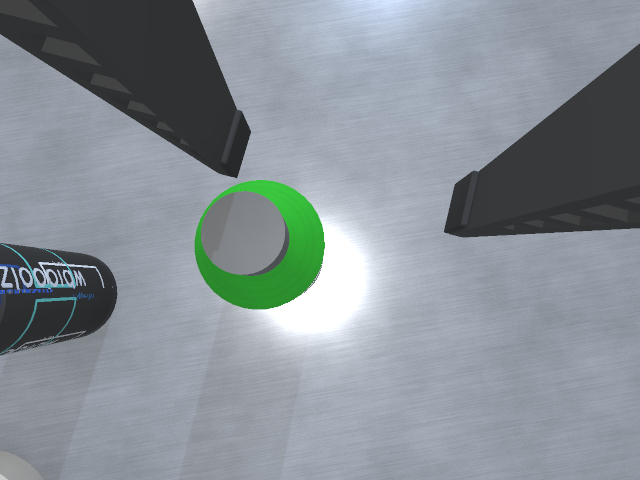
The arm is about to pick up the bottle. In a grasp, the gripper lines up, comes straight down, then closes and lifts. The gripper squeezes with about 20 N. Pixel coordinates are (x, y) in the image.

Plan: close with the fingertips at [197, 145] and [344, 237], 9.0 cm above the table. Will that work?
No
